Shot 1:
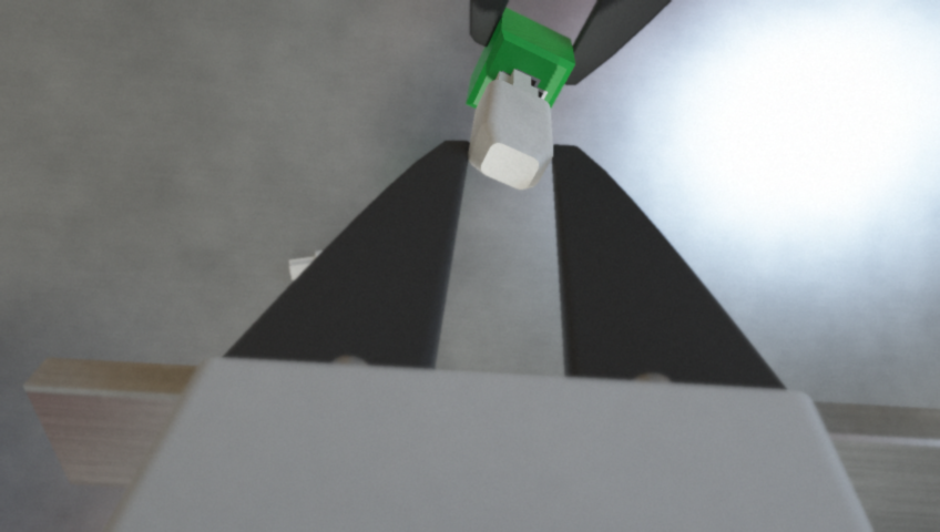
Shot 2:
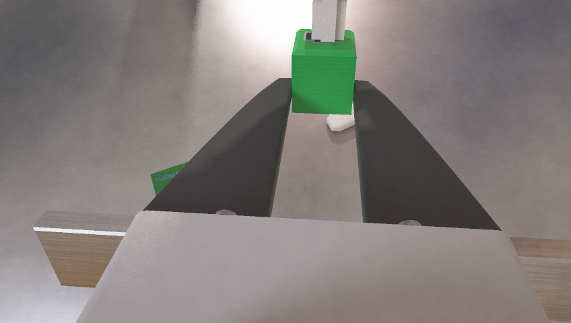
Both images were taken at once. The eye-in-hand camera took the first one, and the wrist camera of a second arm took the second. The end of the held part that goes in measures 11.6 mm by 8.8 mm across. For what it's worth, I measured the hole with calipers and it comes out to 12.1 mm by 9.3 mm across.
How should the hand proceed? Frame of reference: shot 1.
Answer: Move the held part 1.3 mm right and 1.6 mm away from the camera. Then guide it straight in.
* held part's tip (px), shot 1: (513,90)
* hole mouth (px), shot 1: (518,95)
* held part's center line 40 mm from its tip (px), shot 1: (510,152)
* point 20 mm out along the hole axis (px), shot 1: (517,124)
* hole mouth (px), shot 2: (322,36)
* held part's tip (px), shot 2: (327,36)
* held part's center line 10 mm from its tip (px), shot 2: (329,9)
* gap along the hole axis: 0.2 mm
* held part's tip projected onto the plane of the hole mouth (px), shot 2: (327,37)
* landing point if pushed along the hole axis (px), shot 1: (513,89)
